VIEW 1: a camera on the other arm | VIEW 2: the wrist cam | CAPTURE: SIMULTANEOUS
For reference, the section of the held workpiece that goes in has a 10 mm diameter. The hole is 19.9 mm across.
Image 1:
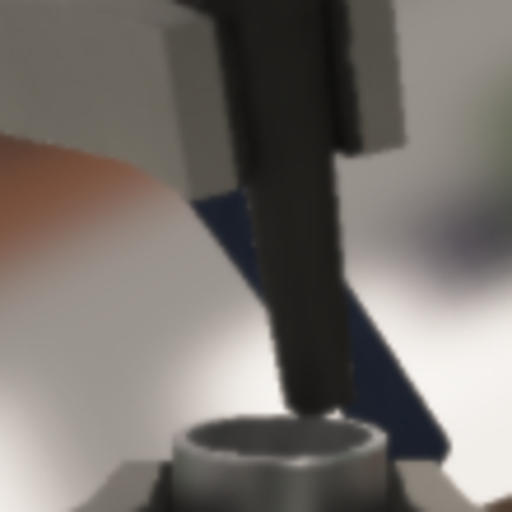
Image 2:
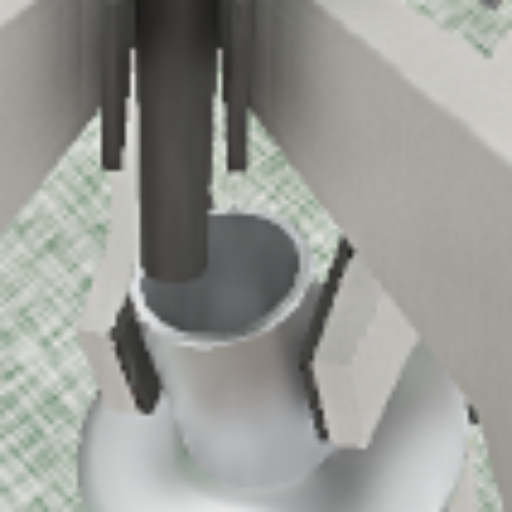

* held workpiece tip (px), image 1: [318, 397]
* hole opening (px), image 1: [279, 434]
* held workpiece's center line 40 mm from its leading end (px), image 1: [271, 37]
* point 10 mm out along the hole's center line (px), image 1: [279, 342]
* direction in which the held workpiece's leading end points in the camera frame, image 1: [0.12, 0.80, 0.58]
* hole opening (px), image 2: [219, 271]
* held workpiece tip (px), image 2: [173, 265]
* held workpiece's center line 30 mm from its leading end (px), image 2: [177, 30]
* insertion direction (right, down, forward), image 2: [0.23, 0.81, 0.55]
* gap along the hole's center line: 3 mm
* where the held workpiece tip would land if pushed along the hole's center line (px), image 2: [180, 284]
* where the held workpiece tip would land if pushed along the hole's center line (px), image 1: [318, 429]
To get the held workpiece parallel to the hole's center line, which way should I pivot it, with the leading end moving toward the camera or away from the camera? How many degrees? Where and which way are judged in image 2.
away, 13 deg
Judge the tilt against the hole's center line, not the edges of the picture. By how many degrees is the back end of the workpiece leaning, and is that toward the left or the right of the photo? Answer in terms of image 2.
16°, toward the right.
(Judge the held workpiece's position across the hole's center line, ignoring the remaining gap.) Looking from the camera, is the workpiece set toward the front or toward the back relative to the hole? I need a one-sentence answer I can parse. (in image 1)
It is set toward the back.
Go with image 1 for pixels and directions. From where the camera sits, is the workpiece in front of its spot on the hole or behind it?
behind
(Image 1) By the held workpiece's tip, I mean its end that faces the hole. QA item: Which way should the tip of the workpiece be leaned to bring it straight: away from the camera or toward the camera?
The tip should be leaned 19° toward the camera.
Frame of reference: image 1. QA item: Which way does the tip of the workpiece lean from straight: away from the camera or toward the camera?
The tip leans 19° away from the camera.
